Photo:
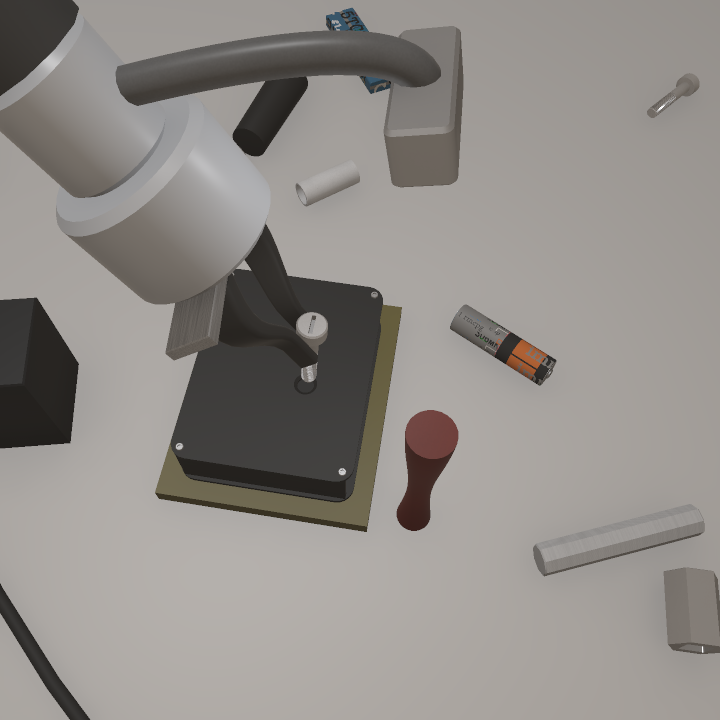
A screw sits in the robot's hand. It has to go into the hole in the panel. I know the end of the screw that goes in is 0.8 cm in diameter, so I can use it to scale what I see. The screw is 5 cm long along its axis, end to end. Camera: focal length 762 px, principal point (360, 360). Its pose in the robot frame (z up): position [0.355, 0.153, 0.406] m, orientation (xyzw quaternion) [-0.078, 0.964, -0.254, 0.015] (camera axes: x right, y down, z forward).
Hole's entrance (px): (305, 384)
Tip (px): (308, 376)
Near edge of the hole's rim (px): (306, 391)
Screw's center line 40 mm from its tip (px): (311, 335)
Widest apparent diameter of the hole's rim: 17 px
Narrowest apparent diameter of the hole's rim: 15 px
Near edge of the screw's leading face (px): (309, 382)
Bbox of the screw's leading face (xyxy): [301, 370, 315, 382]
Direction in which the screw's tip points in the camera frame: [-0.09, 0.51, 0.86]
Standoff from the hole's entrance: 9 mm
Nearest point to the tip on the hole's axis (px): (304, 376)
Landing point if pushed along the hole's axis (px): (309, 384)
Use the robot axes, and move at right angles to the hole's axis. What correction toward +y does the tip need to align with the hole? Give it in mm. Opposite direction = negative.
0
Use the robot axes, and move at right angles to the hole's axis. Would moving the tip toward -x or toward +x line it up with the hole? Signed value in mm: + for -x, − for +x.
-2
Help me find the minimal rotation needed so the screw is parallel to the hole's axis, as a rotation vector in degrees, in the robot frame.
[-2, 4, 0]
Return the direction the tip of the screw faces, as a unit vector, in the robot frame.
[0.08, 0.03, -1.00]
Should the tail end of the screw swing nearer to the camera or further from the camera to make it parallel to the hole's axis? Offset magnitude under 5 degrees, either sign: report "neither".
neither
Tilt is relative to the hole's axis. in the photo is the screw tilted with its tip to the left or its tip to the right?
left
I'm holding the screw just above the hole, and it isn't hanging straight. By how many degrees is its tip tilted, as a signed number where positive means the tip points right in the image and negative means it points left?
-5°
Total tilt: 5 degrees
